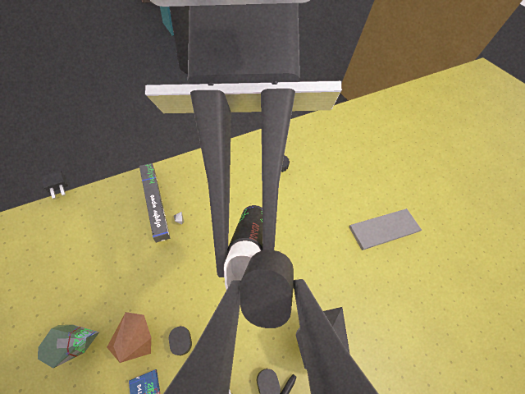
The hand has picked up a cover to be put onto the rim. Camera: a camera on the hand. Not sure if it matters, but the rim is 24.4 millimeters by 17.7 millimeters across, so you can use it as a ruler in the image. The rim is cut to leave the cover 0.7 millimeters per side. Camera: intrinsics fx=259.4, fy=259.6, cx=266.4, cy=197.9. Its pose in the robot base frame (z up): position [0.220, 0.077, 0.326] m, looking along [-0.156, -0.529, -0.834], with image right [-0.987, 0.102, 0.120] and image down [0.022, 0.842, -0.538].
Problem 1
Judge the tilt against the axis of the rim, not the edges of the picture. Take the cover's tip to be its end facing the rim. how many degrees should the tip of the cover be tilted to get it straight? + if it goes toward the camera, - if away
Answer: -5°
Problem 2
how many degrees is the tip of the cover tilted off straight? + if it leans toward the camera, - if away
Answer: +5°
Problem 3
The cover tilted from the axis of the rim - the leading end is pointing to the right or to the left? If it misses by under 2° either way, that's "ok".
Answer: Right
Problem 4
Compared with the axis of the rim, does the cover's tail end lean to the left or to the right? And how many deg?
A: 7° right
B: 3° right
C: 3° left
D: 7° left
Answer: D
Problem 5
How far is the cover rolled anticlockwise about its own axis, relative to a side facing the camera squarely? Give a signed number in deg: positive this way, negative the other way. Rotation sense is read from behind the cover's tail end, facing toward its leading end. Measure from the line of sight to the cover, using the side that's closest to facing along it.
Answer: 13
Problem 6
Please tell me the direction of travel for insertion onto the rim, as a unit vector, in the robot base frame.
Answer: [-0.17, -0.69, -0.70]
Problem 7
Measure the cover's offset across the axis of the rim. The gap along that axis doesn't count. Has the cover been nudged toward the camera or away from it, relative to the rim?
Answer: Toward it
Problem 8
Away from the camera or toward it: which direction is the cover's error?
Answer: Toward the camera.
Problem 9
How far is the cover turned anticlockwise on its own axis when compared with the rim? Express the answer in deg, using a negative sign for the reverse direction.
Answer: 0
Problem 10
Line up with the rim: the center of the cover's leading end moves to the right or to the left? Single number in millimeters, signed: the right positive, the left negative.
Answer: -13.7
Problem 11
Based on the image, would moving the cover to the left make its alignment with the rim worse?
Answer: No
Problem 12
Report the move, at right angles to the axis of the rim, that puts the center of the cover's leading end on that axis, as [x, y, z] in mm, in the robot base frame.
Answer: [13.7, -0.8, -2.6]
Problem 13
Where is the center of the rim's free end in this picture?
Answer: (242, 276)
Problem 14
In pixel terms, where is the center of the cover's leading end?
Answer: (271, 276)
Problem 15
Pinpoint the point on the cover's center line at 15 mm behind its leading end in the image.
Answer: (266, 296)
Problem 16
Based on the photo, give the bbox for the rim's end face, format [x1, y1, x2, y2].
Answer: [224, 252, 260, 298]
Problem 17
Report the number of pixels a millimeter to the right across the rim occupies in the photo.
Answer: 2.1
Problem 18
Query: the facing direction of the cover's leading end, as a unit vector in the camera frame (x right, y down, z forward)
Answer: [0.15, -0.27, 0.95]
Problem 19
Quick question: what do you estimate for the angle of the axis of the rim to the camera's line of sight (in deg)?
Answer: 29°
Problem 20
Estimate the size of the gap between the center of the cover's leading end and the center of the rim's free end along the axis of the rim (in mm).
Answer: 2.1 mm
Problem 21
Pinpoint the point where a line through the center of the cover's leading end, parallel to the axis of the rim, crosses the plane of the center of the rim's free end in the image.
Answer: (271, 274)
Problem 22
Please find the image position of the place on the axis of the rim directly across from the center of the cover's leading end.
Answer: (242, 278)
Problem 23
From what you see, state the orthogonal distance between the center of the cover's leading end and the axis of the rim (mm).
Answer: 13.9 mm
